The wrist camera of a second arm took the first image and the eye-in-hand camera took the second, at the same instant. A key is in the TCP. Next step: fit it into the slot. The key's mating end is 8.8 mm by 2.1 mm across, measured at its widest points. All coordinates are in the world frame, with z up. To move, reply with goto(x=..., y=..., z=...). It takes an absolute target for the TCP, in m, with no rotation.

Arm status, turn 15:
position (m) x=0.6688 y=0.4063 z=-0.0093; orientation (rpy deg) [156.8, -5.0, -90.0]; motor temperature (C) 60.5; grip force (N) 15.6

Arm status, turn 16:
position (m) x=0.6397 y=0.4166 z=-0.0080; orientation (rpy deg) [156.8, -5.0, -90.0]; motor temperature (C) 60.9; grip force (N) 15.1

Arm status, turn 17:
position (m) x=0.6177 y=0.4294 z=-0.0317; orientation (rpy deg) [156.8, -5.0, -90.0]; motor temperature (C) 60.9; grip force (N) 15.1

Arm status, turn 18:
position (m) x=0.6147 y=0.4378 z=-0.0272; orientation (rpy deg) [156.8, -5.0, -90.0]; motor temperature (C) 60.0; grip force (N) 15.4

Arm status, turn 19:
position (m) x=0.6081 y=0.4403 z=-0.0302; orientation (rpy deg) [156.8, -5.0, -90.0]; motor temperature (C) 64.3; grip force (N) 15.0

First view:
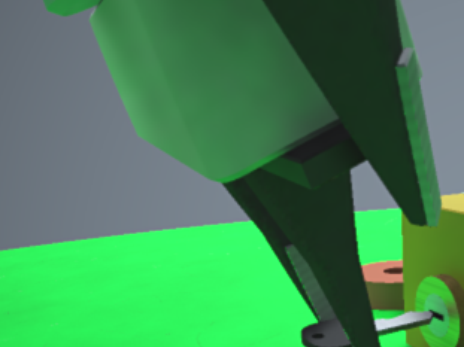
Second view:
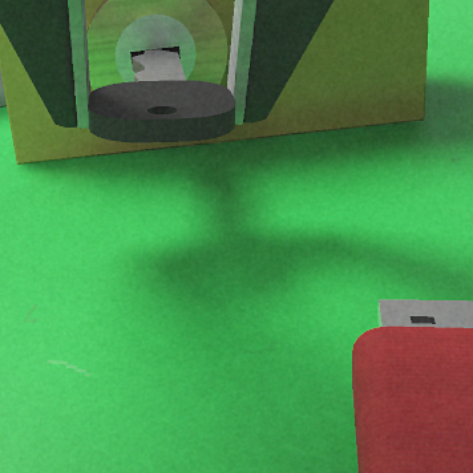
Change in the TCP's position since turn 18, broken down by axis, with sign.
x=-0.0066 y=0.0025 z=-0.0030
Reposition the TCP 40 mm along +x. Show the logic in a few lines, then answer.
Now at x=0.6081 y=0.4403 z=-0.0302
Move by x=0.0400 y=0.0000 z=0.0000
x: 0.6081 + 0.0400 = 0.6481
y: 0.4403 + 0.0000 = 0.4403
z: -0.0302 + 0.0000 = -0.0302
=> goto(x=0.6481, y=0.4403, z=-0.0302)
